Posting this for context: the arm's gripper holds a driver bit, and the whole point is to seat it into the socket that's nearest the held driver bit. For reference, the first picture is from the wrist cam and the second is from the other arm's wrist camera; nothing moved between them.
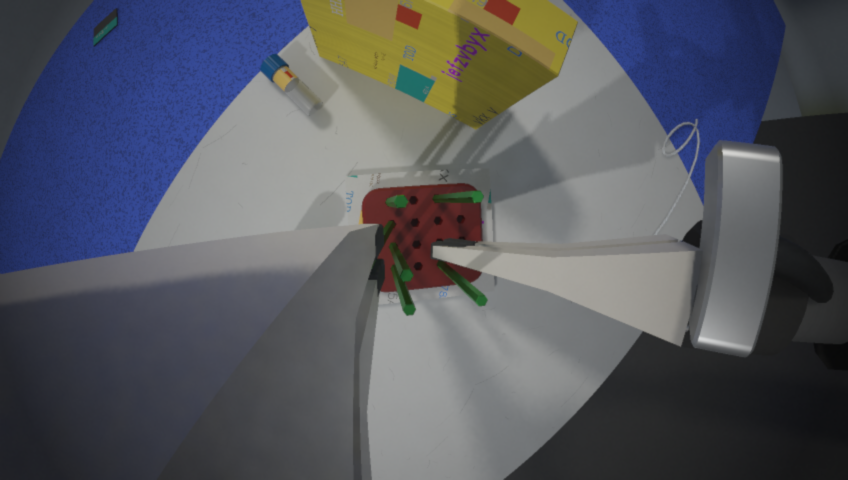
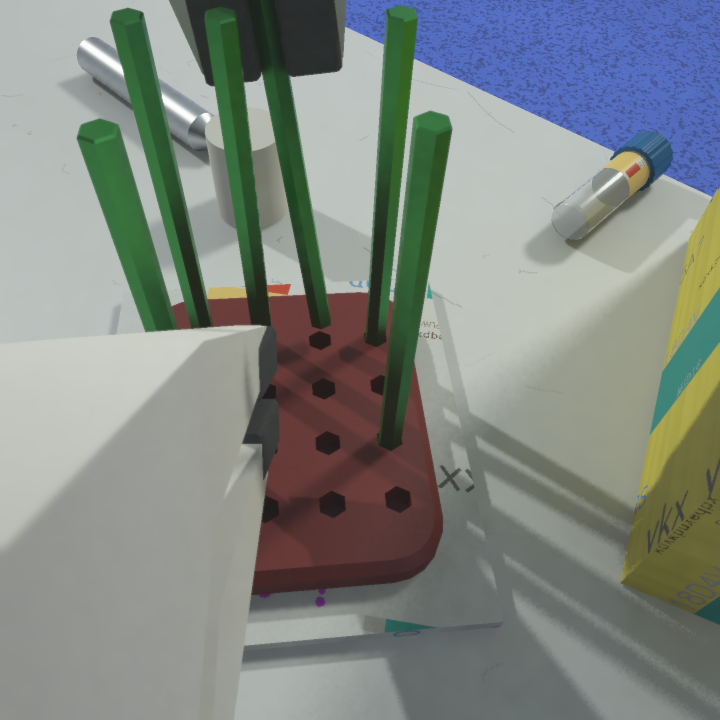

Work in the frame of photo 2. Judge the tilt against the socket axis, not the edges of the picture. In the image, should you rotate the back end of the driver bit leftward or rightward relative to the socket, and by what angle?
Rightward, 7.2°

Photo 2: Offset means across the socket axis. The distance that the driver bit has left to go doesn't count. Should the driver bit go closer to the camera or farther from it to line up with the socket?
Closer

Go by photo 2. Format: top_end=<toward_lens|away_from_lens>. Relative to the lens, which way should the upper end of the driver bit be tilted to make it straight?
top_end=toward_lens
